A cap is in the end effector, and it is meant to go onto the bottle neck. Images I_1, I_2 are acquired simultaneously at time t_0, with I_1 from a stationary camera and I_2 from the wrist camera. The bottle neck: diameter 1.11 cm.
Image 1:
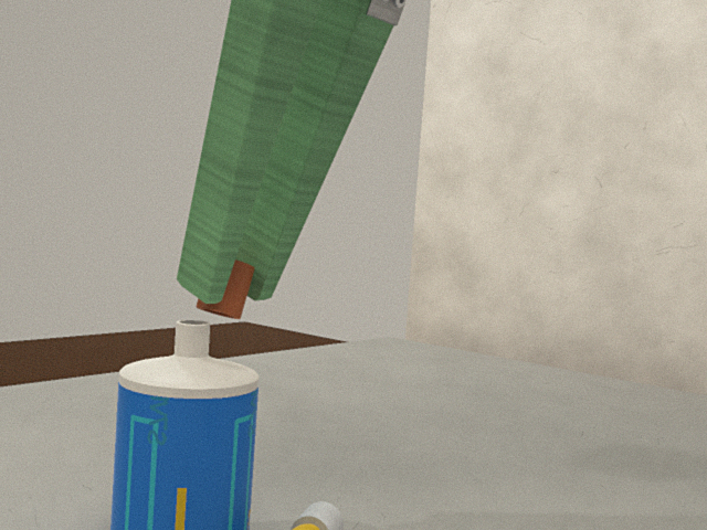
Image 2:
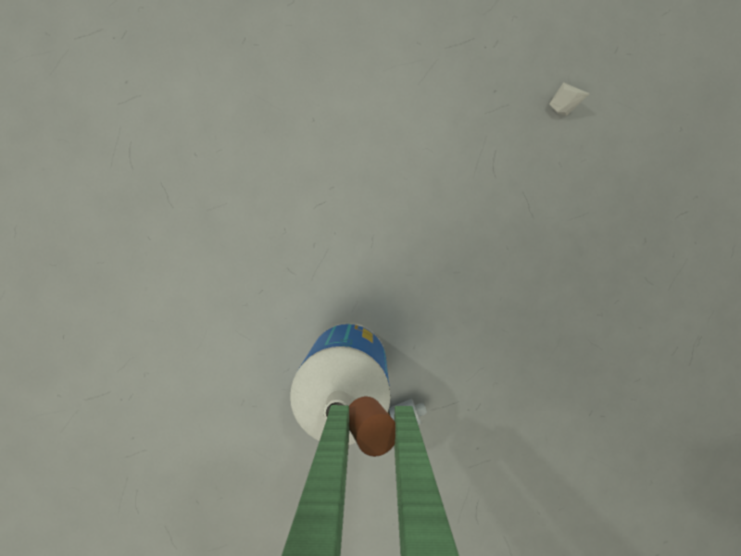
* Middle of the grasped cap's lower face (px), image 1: [218, 313]
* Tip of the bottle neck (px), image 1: [193, 322]
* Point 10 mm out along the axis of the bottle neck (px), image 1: [195, 292]
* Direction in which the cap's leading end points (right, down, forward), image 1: [-0.25, 0.95, -0.17]
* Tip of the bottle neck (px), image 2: [336, 412]
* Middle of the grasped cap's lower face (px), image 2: [363, 415]
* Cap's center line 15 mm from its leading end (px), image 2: [375, 431]
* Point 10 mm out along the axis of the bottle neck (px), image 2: [334, 423]
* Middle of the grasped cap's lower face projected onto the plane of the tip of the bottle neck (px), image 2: [364, 412]
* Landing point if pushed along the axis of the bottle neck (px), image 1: [217, 320]

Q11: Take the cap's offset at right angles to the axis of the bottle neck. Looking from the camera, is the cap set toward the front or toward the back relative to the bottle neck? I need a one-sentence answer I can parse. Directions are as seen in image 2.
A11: It is set toward the front.

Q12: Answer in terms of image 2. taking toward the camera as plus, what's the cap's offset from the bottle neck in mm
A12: +1.7 mm

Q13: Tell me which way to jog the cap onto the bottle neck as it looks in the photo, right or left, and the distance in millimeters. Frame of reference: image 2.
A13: Left, 11.1 millimeters

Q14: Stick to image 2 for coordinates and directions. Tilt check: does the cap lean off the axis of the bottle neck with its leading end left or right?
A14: Left

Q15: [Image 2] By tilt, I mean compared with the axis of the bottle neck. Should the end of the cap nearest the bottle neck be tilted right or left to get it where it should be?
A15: right

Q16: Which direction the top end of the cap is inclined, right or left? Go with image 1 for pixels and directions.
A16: It is inclined to the right.

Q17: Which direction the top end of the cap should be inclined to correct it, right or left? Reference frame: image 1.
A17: It should be inclined to the left.
